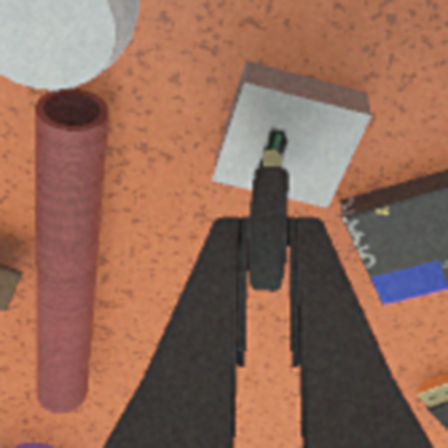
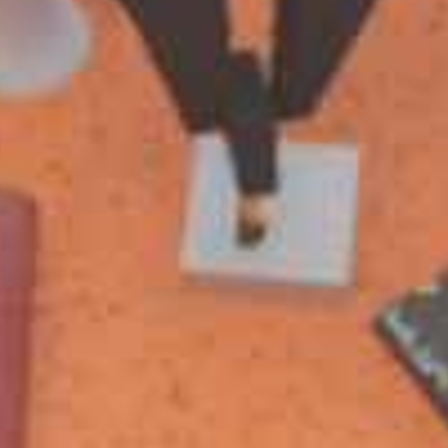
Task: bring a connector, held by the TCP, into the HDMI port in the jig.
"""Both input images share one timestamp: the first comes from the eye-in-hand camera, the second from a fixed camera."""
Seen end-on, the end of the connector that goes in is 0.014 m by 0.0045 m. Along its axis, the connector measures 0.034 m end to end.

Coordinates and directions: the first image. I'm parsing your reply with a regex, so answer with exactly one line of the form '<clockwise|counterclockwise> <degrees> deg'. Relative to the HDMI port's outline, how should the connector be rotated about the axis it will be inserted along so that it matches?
clockwise 16.7 deg
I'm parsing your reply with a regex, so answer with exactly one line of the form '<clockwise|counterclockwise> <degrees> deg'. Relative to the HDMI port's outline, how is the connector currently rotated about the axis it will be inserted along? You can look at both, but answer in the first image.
counterclockwise 16.7 deg
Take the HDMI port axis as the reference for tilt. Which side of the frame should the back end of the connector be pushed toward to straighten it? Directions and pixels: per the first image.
Right
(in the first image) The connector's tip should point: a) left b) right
a
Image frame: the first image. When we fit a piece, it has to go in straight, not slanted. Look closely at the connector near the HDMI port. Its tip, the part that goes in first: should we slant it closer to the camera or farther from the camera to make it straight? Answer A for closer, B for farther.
A
